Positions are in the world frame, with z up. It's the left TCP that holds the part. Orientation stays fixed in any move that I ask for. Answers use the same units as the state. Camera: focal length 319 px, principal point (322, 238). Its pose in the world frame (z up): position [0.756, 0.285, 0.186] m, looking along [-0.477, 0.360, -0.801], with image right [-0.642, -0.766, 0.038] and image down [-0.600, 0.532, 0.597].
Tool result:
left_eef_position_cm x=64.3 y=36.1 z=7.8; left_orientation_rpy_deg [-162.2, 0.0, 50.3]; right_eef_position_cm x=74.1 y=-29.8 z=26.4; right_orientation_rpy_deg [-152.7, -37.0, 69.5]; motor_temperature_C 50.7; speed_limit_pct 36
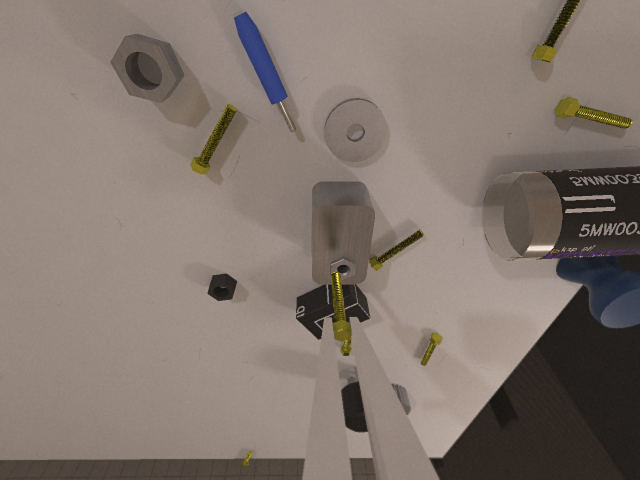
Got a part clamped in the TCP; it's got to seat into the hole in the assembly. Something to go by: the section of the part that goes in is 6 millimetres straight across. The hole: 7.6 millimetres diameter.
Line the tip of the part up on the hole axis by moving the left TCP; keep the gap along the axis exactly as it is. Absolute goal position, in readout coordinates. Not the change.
x=63.5 y=36.1 z=7.8
